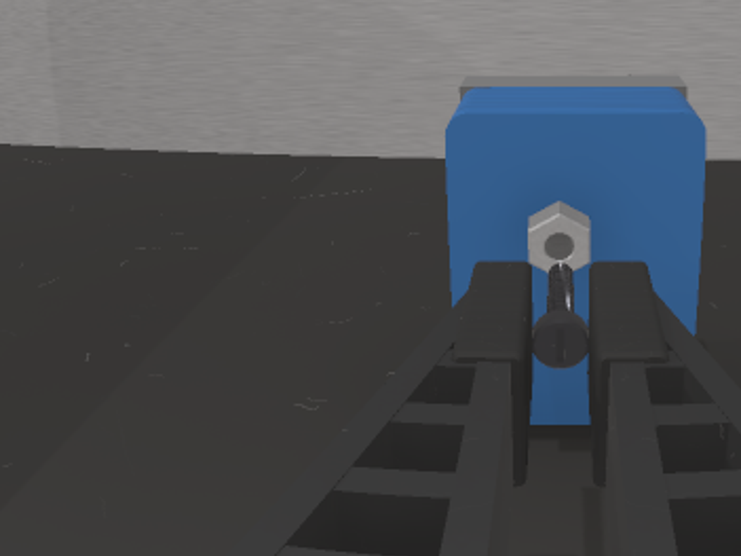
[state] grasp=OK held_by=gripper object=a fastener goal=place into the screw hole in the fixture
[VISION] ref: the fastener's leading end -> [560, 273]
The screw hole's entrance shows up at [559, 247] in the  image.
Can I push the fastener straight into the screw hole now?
Yes. It's lined up and straight, so guide it straight in.
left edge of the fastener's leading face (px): [548, 273]
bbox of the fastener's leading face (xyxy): [548, 262, 573, 285]
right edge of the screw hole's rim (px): [573, 247]
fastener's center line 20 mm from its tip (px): [560, 334]
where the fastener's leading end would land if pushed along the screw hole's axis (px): [560, 246]
